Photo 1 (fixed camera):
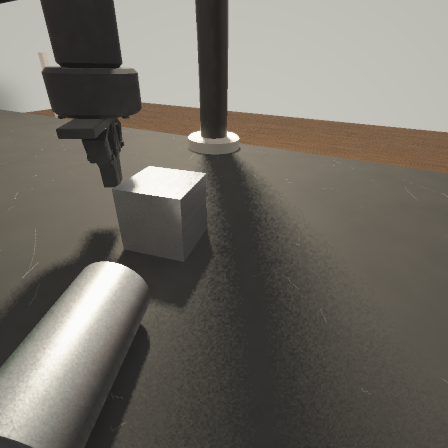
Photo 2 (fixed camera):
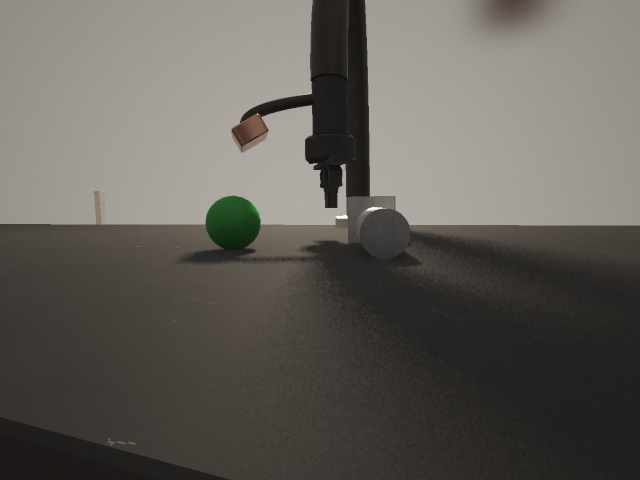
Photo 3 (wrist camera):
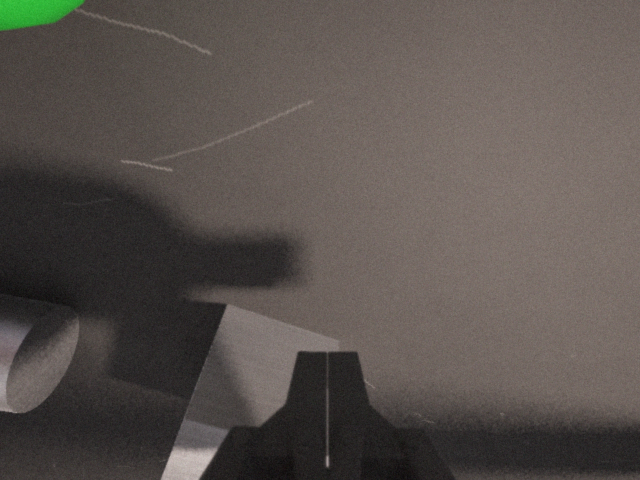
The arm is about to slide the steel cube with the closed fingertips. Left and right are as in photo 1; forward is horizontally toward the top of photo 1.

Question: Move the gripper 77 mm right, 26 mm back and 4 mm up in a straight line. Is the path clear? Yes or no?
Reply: No
